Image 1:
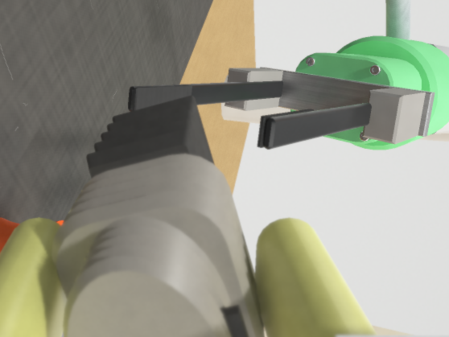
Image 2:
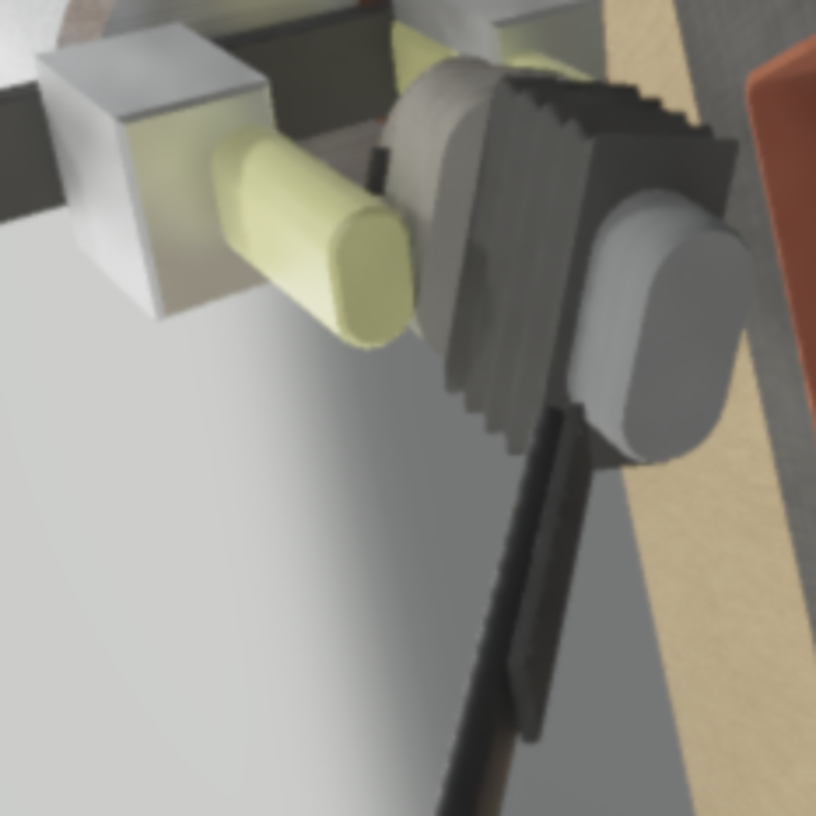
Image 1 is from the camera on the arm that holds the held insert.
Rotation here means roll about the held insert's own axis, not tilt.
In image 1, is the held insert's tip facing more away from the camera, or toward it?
away

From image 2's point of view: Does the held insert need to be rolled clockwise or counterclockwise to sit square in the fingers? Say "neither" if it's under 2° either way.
counterclockwise

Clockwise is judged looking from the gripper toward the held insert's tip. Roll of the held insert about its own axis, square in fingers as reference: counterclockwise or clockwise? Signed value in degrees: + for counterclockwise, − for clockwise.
17

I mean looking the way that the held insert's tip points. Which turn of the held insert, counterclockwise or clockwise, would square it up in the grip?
clockwise

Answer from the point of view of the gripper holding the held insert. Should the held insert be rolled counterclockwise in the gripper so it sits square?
no
